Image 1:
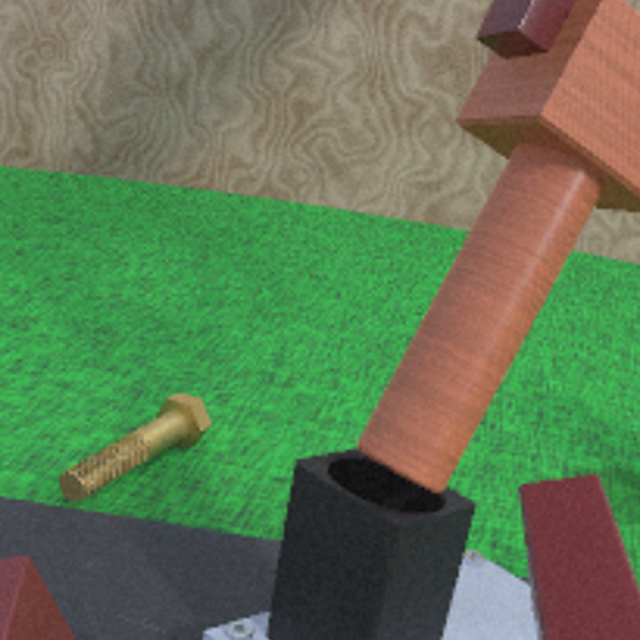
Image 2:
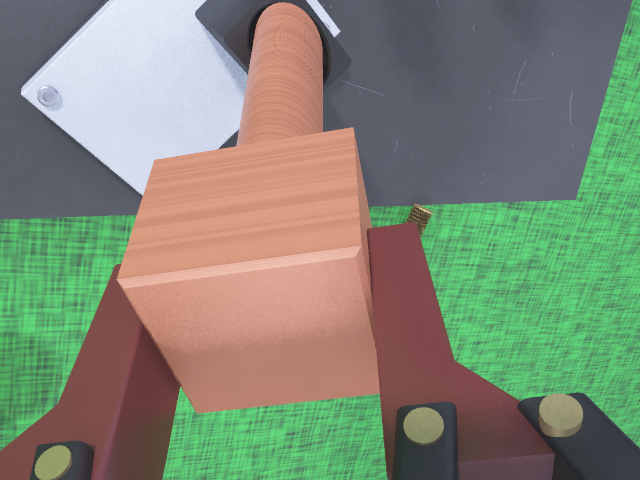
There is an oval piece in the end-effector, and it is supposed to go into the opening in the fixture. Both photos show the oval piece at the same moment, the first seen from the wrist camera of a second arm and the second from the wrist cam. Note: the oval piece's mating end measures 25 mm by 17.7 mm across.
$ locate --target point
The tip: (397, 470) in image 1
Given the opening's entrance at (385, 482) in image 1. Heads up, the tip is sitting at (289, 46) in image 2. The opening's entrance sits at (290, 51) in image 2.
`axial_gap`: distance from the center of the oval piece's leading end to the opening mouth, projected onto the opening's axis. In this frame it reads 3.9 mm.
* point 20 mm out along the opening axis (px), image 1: (404, 389)
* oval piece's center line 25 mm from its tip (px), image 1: (457, 358)
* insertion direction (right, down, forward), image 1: [-0.18, 0.89, 0.43]
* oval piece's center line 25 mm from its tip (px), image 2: (285, 95)
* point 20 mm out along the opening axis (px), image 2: (314, 67)
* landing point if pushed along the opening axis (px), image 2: (284, 43)
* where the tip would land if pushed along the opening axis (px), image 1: (393, 487)
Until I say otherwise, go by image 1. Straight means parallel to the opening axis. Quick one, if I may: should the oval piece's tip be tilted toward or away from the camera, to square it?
Away
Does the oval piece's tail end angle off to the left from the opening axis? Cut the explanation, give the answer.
no
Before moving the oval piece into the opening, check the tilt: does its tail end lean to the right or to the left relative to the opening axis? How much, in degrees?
16° right
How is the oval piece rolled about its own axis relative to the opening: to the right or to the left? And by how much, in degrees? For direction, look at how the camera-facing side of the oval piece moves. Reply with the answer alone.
25° left
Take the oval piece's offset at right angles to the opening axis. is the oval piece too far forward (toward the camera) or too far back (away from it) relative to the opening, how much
too far forward, 2 mm
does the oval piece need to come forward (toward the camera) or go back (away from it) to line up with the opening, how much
back, 2 mm
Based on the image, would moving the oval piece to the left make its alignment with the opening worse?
No
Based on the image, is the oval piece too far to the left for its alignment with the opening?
No
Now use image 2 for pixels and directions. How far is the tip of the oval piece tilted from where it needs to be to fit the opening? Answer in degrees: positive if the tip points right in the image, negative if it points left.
+19°
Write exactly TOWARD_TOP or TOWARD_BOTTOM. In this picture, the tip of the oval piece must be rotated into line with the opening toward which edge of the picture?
TOWARD_BOTTOM
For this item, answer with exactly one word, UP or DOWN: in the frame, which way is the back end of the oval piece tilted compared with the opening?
DOWN
